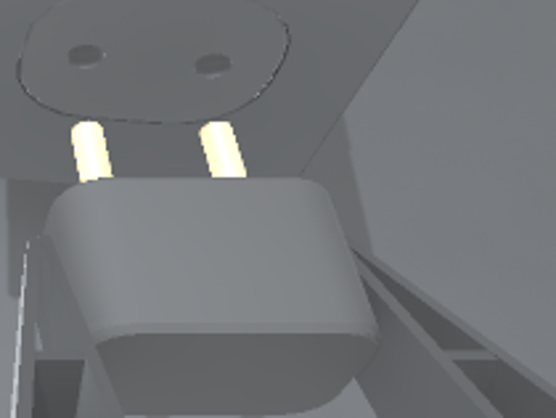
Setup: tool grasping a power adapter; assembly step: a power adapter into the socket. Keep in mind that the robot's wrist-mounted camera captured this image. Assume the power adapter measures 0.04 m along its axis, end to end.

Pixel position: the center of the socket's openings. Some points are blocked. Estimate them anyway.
[148, 61]
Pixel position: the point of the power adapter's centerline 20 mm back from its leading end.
[179, 242]
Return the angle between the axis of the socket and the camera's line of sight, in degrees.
51°
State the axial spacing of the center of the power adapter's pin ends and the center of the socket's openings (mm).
11 mm
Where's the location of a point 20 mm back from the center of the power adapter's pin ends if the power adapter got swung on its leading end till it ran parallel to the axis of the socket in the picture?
[162, 246]
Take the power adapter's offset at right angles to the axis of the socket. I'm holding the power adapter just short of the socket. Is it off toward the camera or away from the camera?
It's off away from the camera.
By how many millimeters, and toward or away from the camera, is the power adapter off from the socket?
2 mm away from the camera.
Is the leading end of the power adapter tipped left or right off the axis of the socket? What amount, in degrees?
left, 6°
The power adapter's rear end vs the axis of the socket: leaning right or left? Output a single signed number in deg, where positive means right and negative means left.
+6
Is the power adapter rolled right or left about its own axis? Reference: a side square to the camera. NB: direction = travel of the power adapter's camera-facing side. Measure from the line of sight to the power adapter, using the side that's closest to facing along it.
right
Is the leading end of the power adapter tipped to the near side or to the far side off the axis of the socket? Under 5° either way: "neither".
neither
